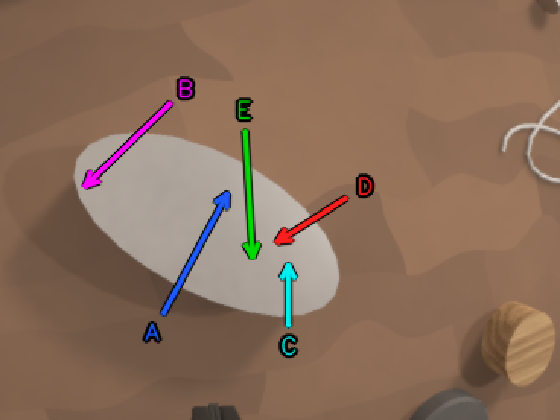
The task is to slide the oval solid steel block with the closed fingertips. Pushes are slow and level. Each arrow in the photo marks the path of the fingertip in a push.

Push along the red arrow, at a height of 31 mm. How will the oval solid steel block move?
It slides, and turns clockwise by about 15° (seen from above).
